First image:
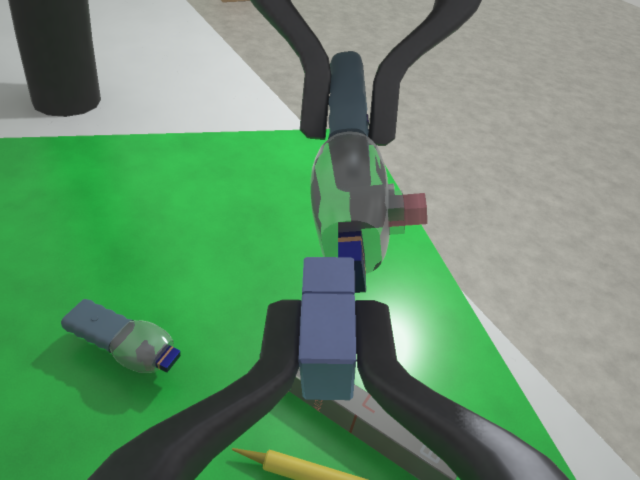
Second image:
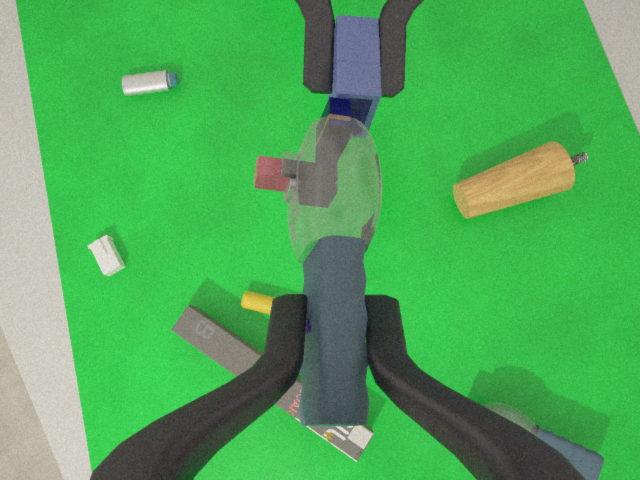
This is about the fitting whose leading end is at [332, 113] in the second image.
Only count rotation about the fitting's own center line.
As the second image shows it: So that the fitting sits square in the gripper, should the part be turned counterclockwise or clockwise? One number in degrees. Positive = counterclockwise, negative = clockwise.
15
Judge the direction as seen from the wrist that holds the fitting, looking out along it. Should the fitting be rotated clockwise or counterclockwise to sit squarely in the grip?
counterclockwise
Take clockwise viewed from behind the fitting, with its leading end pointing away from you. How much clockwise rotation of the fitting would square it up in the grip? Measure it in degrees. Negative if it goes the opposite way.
-15
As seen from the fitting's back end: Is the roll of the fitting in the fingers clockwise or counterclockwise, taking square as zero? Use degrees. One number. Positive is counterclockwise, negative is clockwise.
-15
